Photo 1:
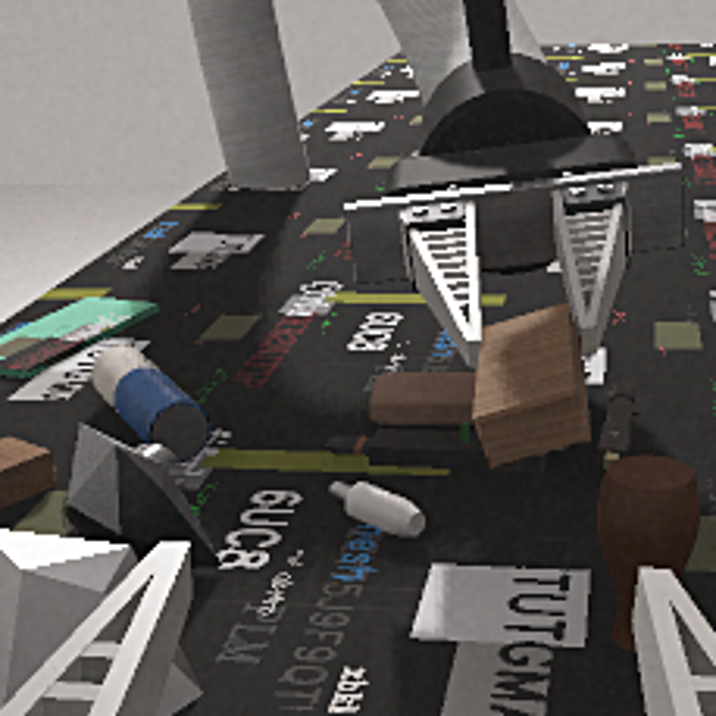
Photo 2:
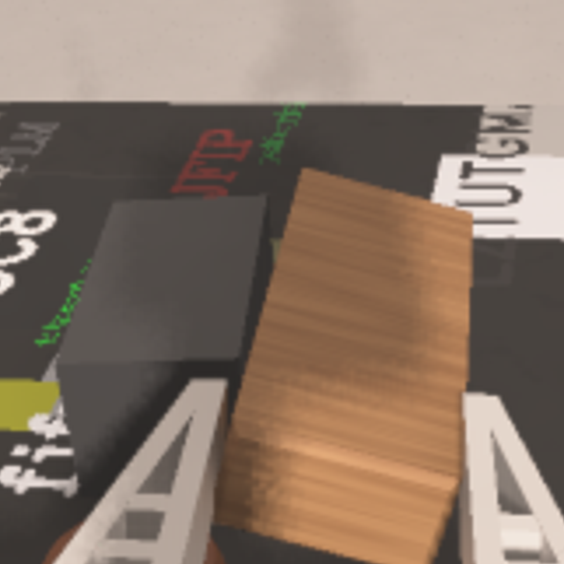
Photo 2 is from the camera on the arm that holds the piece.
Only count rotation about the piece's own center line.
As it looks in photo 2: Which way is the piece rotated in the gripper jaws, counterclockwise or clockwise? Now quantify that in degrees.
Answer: Clockwise, 12°
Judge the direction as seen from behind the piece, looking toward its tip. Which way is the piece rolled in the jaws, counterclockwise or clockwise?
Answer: Clockwise
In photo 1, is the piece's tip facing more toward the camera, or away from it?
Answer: Toward
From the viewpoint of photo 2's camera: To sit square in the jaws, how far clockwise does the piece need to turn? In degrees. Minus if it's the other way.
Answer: -12
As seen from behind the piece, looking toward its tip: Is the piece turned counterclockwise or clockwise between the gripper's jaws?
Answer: Clockwise
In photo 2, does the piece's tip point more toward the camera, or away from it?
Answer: Away
